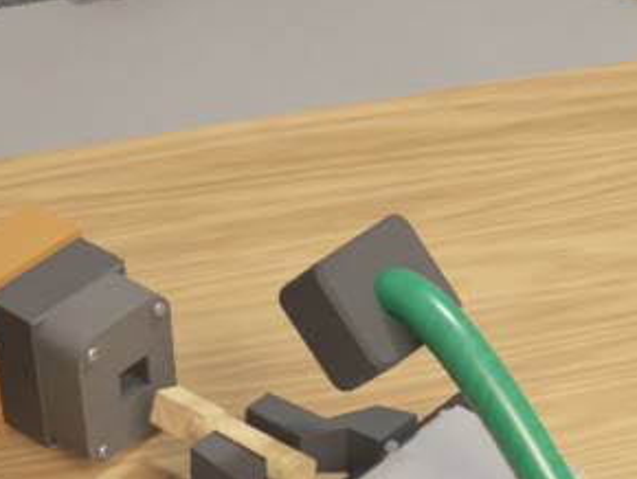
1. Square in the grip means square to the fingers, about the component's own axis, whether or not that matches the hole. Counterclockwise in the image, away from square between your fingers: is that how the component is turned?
No
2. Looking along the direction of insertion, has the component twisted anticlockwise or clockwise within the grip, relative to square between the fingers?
clockwise
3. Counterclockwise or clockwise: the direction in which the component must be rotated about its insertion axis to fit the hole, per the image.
counterclockwise
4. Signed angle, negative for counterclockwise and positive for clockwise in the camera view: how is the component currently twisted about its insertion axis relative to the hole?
24.3°
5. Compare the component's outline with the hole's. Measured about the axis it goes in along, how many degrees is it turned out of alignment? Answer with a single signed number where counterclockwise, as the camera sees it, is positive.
-24.3 degrees
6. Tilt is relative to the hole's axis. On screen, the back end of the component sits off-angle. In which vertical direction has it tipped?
Up
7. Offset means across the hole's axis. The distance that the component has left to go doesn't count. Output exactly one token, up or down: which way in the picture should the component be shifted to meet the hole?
up
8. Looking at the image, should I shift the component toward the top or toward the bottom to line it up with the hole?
Shift it toward the top of the image.
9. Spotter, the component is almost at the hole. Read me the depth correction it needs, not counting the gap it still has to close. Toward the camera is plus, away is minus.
+3.3 mm
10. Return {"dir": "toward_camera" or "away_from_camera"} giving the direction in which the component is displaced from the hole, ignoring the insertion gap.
{"dir": "away_from_camera"}
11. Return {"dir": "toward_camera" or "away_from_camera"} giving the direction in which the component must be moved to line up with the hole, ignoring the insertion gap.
{"dir": "toward_camera"}
